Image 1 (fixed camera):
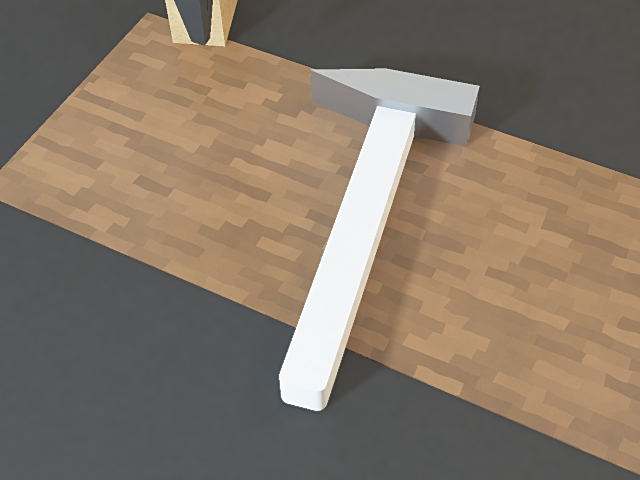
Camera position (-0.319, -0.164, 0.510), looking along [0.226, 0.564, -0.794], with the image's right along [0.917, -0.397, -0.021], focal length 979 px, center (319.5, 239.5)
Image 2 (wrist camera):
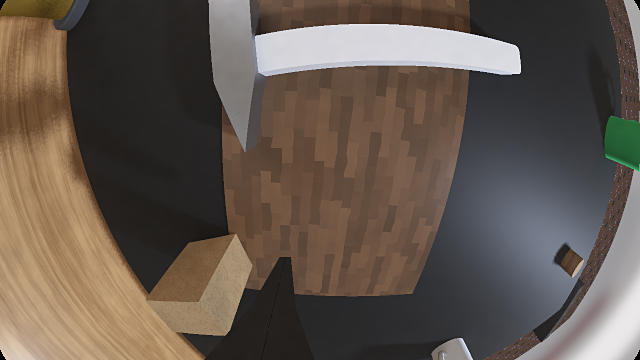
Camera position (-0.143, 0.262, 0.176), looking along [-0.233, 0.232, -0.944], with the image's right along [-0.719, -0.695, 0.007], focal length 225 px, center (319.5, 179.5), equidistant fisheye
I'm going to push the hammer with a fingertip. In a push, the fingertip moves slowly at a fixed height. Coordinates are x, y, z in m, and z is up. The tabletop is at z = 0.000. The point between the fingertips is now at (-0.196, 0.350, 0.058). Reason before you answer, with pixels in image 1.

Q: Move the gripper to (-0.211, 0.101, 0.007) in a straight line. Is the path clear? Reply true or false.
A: Path of the gripper's tip: (200, 41) to (327, 373)
Height above the table: 0.058 m to 0.007 m
After 0.205 m, a finger hits the hammer at (310, 291).
Answer: false
